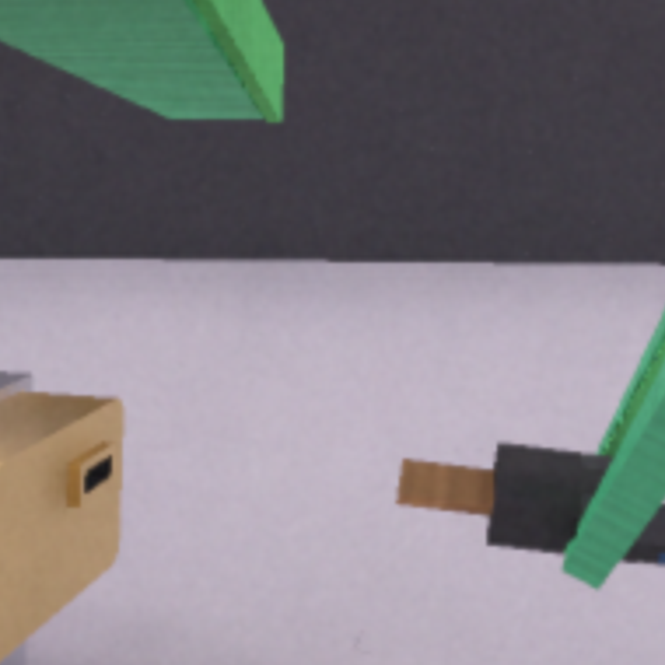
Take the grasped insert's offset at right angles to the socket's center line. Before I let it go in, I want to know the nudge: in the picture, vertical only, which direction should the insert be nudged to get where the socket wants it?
Down
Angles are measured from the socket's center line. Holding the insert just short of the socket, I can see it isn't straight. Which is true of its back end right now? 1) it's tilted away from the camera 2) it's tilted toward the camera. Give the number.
1
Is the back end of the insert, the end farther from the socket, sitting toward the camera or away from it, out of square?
Away from it
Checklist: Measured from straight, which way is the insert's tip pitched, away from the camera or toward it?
The tip is pitched 8° toward the camera.
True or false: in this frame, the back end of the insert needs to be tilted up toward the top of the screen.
True
